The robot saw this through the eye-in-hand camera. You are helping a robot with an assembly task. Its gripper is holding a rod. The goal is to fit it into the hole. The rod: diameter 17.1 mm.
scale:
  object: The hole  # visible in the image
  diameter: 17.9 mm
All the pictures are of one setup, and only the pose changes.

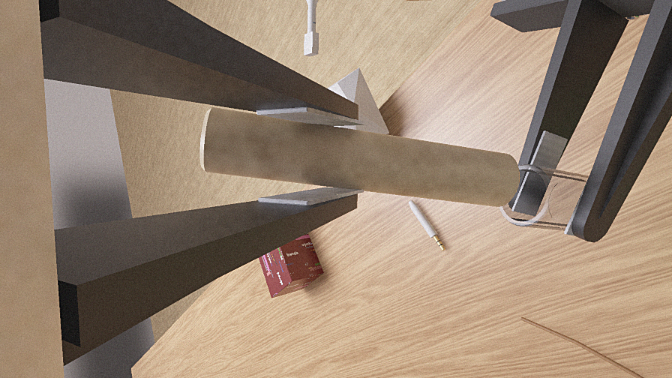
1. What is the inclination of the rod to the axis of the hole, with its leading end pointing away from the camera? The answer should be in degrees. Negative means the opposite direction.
-9.3
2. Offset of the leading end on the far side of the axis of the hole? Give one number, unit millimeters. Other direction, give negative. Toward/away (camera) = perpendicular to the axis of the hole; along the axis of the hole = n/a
-2.9

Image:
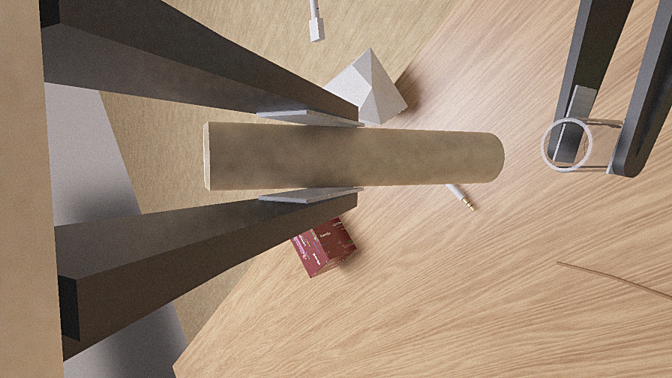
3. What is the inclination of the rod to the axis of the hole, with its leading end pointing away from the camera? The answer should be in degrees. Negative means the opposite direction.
0.0
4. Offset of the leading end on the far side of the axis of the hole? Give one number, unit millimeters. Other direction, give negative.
-2.1
